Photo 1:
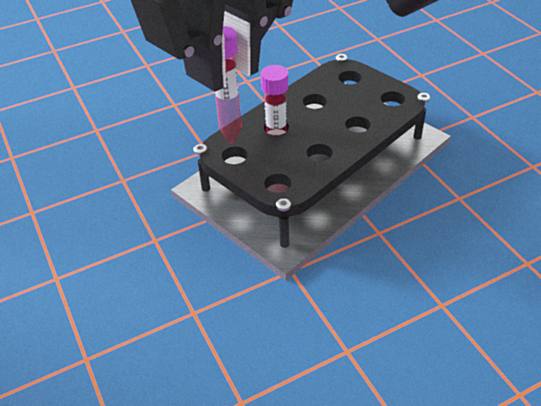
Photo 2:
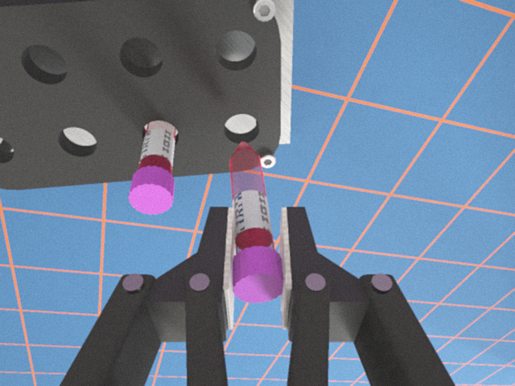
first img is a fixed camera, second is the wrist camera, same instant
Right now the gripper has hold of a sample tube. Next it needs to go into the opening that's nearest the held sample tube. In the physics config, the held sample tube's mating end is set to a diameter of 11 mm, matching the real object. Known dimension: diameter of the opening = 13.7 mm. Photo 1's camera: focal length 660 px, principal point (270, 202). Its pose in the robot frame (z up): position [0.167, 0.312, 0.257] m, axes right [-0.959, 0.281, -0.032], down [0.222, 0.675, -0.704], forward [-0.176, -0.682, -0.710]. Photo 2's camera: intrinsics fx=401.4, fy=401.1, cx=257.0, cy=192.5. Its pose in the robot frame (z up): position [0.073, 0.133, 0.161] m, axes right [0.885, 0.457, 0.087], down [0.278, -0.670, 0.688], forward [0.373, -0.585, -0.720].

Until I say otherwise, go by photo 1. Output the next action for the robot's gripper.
It's lined up and straight, so guide it straight in.
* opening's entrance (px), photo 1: (234, 155)
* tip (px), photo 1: (231, 141)
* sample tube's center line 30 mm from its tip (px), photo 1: (227, 93)
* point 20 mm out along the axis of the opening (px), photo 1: (231, 124)
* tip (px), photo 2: (243, 144)
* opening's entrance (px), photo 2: (241, 129)
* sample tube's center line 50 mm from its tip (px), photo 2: (255, 251)
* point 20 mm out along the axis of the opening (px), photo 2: (245, 162)
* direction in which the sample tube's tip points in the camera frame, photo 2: [-0.09, -0.69, 0.72]
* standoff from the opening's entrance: 8.3 mm
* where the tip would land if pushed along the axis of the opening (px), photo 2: (241, 131)
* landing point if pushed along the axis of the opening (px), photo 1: (233, 154)
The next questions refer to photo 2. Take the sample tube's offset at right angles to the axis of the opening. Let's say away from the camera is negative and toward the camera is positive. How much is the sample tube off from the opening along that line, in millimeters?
-1.1 mm
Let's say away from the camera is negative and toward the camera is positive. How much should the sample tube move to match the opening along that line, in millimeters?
+1.1 mm
